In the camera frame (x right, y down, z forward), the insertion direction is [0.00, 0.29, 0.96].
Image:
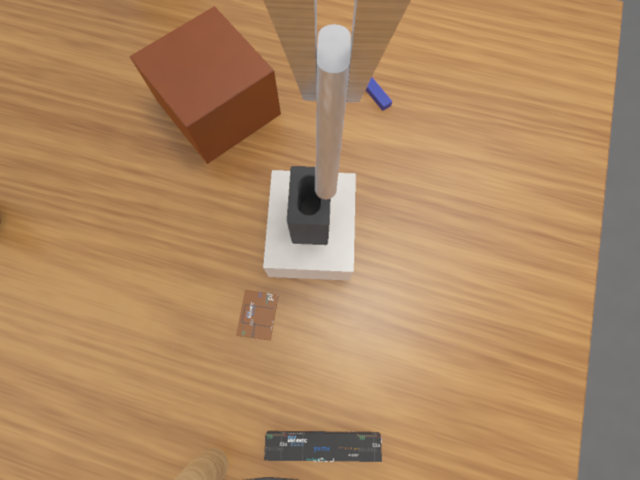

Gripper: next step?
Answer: Swing the gripped part's top 7 degrees nearer to the camera, pivoting on its lower end. Shift the gripped part 9.5 mm to the left. Then push it straight in.
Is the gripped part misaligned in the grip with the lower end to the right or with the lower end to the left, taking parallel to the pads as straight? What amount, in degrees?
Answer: 1 degree left
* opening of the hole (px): (309, 194)
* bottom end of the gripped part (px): (326, 180)
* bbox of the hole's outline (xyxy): [297, 175, 321, 214]
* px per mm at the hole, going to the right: 1.7
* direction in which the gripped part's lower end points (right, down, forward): [-0.02, 0.40, 0.92]
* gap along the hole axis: 20.0 mm
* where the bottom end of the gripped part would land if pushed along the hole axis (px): (326, 195)
